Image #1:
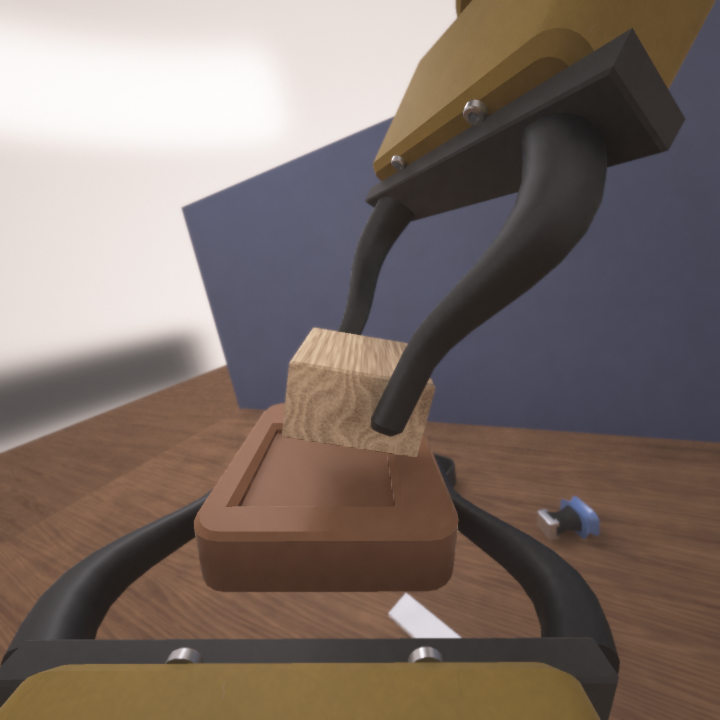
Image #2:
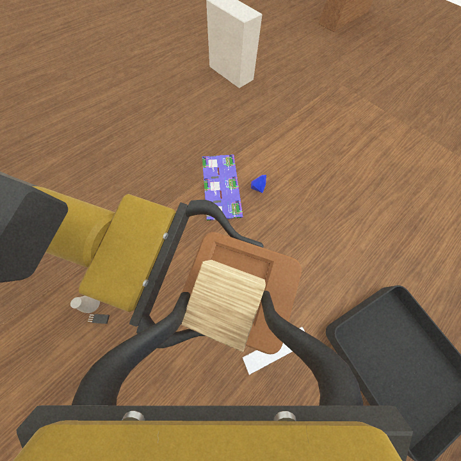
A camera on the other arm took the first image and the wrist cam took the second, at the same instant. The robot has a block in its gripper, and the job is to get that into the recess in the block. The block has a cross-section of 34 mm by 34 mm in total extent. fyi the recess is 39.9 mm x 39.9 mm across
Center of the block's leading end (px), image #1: (352, 415)
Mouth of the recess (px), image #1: (324, 455)
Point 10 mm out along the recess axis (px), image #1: (323, 426)
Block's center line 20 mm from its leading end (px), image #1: (363, 352)
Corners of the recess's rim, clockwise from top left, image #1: (276, 425), (383, 425), (395, 500), (236, 501)
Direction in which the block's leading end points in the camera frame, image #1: [-0.17, 0.93, 0.33]
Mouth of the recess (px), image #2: (233, 281)
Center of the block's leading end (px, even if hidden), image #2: (228, 296)
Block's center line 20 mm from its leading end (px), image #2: (222, 305)
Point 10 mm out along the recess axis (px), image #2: (233, 282)
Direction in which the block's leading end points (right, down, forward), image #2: [0.14, 0.09, 0.99]
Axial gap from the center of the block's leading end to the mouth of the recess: 13.9 mm
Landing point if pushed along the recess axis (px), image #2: (229, 294)
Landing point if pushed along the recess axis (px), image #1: (352, 455)
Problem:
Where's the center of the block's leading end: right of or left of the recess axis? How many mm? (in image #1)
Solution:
Right, 8.7 mm
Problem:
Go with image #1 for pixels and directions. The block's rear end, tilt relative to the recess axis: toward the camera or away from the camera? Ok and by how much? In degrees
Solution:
Toward, 4°
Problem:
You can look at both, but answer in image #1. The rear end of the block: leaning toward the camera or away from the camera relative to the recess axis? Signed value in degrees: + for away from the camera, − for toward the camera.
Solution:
-4
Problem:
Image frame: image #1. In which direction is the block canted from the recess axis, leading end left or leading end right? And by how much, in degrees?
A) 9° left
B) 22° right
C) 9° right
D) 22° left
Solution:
A
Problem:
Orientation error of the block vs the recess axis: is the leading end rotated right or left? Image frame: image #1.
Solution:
Left
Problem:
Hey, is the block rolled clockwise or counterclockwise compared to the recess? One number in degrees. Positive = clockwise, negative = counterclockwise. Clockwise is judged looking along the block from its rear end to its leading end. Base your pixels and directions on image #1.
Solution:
+1
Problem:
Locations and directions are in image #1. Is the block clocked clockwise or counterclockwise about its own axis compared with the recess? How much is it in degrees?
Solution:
Clockwise, 1°
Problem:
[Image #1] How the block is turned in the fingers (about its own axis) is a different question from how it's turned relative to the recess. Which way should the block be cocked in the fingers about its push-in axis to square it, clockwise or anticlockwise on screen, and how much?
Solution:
anticlockwise, 21°
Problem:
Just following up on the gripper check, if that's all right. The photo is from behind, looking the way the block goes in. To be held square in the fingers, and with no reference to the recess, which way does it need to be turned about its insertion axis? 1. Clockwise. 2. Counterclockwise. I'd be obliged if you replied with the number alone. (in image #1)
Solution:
2
